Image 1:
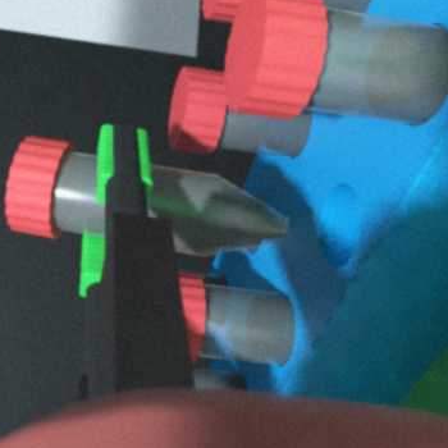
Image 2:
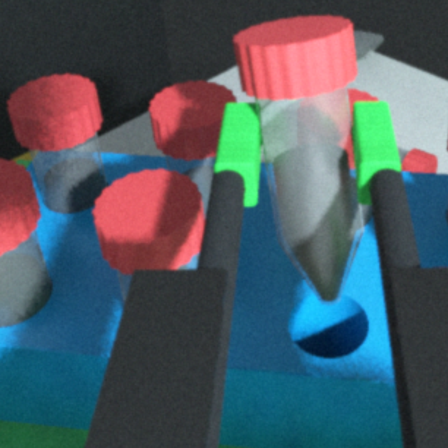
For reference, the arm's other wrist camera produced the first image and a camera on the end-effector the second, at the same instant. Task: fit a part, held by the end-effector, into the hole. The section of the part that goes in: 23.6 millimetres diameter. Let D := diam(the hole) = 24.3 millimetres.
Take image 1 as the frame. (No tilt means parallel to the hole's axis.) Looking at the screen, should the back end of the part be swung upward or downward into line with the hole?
downward
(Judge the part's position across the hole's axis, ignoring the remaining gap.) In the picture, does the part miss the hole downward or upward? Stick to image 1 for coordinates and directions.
It misses downward in the picture.
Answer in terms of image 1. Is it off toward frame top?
No
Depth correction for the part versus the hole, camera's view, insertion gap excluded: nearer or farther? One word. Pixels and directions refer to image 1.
farther
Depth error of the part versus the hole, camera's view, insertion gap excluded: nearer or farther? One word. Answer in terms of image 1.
nearer
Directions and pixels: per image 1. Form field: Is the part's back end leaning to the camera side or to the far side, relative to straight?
The back end leans 15° to the far side.
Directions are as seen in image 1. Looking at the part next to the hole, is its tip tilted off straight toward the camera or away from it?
Its tip is tilted off toward the camera.
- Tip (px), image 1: (286, 228)
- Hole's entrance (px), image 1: (338, 224)
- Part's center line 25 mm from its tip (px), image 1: (197, 213)
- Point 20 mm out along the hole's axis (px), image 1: (271, 216)
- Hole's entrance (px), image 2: (328, 323)
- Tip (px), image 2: (329, 298)
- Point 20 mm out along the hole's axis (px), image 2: (329, 276)
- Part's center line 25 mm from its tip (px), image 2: (318, 219)
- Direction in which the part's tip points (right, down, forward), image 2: [0.13, 0.95, 0.30]
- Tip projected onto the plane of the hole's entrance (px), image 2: (329, 337)
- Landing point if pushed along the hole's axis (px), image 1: (344, 235)
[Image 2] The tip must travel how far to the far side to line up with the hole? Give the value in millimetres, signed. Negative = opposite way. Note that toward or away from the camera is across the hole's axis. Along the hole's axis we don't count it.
5.0
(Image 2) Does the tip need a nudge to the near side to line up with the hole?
No
